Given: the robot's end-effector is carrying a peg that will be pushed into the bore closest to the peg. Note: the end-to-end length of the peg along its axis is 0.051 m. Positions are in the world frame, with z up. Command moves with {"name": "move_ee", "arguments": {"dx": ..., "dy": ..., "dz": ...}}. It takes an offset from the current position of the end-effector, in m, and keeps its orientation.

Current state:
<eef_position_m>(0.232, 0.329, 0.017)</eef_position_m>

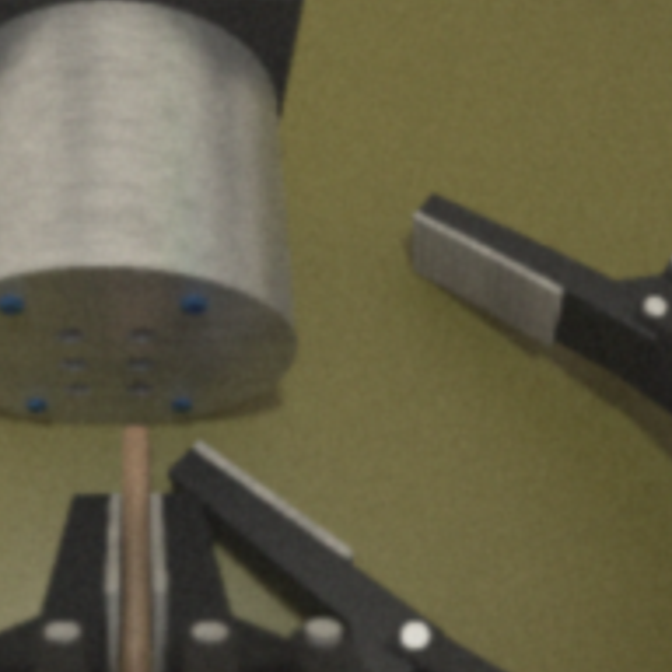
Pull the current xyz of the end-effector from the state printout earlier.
(0.232, 0.329, 0.017)
